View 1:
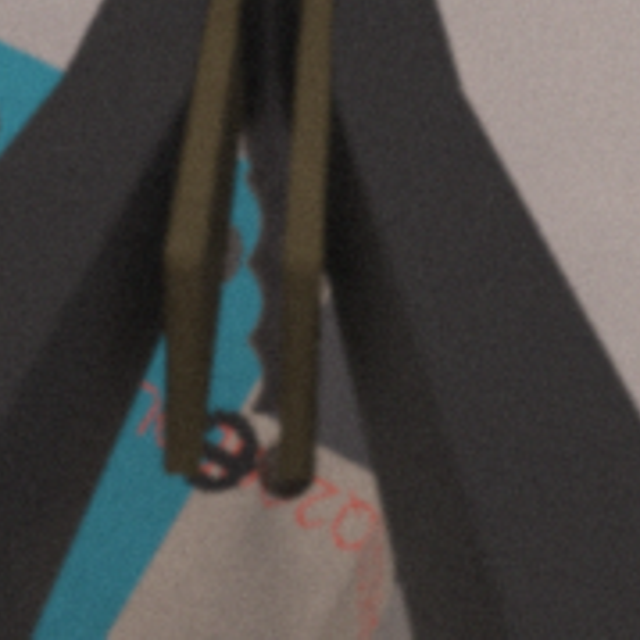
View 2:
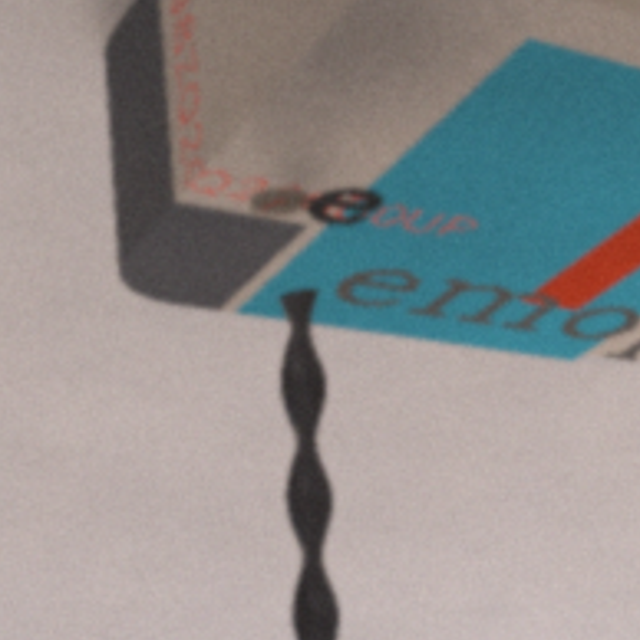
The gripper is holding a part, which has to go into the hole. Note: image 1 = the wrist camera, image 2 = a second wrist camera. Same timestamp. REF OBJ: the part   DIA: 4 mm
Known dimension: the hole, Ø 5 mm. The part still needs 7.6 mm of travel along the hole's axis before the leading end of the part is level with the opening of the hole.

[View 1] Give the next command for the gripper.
Swing the part's rear end 3 degrees left and 6 degrees toward the camera, pivoting on its leading end. Move the part 0.6 mm right and 2.3 mm toward the camera. Then guide it straight in.
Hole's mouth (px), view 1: [286, 467]
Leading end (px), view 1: [272, 399]
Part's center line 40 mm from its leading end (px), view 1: [272, 71]
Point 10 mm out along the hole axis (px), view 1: [281, 413]
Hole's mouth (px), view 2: [279, 203]
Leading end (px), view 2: [298, 293]
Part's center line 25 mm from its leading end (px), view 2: [313, 577]
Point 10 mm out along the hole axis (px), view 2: [289, 310]
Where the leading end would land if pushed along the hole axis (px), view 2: [291, 214]
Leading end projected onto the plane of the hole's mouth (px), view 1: [276, 441]
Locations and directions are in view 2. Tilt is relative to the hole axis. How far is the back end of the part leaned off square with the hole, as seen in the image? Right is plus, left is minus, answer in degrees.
-2°
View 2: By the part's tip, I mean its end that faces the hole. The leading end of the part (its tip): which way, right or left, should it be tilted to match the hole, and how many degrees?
Left, 2°
